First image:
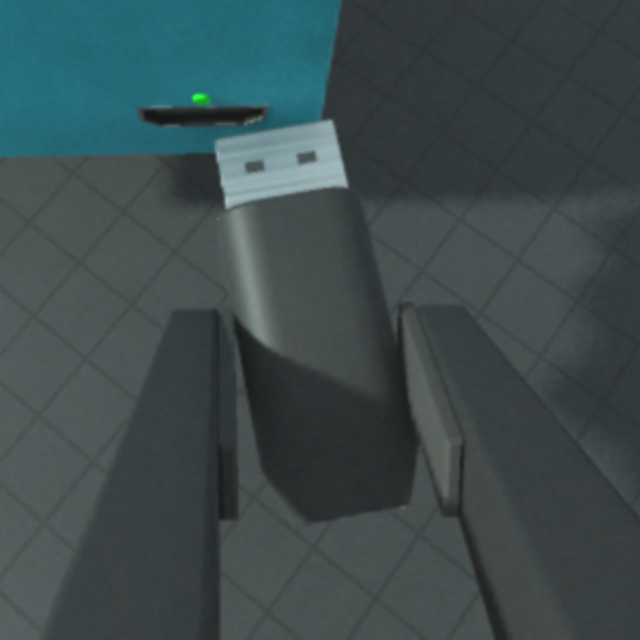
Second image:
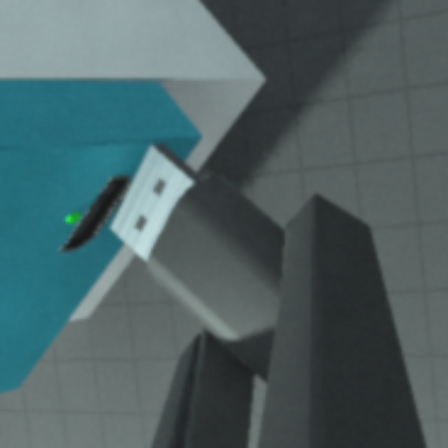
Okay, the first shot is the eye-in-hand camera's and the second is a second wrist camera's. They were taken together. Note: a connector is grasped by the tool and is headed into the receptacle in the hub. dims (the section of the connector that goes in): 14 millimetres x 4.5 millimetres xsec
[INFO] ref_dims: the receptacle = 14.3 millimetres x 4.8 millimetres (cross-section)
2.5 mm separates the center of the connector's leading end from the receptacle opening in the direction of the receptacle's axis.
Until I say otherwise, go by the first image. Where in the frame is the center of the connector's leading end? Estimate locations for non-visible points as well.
x=273, y=135
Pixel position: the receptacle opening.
x=203, y=116
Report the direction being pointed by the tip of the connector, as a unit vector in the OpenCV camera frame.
[-0.17, -0.91, 0.37]
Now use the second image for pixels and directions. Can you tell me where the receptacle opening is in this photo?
x=98, y=213
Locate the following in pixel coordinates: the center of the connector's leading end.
x=139, y=185
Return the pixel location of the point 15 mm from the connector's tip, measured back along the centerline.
x=214, y=251
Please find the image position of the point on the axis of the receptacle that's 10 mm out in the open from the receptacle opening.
x=138, y=265
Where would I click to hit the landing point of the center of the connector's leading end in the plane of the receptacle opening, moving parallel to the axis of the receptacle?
x=129, y=172
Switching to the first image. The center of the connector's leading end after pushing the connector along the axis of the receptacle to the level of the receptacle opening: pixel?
x=272, y=116
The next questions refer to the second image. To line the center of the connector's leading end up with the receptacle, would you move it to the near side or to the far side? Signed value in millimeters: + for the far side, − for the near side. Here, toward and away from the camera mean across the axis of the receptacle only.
4.4
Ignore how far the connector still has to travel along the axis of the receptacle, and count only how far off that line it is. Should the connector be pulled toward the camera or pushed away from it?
pushed
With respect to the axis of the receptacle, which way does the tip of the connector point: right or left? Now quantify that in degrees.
9° left
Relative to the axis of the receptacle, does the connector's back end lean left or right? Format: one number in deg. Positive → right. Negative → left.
9
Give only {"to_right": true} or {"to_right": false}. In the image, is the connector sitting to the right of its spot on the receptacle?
{"to_right": true}
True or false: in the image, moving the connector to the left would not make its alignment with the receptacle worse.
True
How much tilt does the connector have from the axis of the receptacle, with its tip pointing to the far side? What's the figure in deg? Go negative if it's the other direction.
4
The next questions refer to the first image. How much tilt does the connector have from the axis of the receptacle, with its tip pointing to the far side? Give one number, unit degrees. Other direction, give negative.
-2
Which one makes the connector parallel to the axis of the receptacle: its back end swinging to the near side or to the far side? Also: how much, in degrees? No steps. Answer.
2° to the near side
